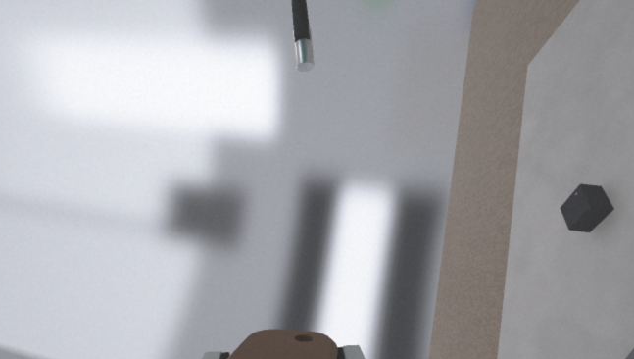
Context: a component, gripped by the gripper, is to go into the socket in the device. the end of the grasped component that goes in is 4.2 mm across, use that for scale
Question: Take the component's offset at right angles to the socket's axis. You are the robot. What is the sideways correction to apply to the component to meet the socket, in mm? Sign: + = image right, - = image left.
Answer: +0.7 mm
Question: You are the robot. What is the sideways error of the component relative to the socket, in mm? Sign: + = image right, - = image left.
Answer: -0.7 mm
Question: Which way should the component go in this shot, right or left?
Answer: It should go right.
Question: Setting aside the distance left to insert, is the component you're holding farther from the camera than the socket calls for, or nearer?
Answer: Nearer
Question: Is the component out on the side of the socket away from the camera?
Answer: No
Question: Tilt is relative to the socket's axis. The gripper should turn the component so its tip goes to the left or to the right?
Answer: So the tip goes to the left.
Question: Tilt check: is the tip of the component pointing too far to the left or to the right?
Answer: right
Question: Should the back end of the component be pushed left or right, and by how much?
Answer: Right, 7°
